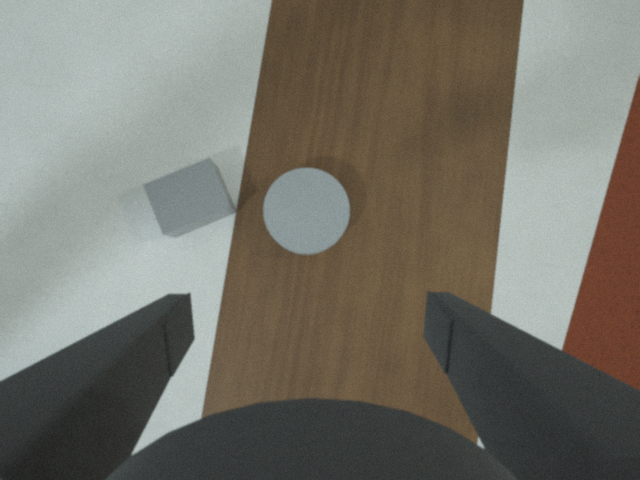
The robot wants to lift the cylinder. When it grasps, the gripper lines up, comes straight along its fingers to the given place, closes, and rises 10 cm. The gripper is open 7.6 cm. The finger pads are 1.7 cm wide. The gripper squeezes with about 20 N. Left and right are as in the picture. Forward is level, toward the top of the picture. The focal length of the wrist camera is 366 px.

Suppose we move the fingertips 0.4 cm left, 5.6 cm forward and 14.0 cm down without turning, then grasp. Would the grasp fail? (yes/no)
no

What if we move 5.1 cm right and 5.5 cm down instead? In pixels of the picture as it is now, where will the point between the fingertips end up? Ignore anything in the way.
(415, 300)

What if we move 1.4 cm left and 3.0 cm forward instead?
(268, 222)
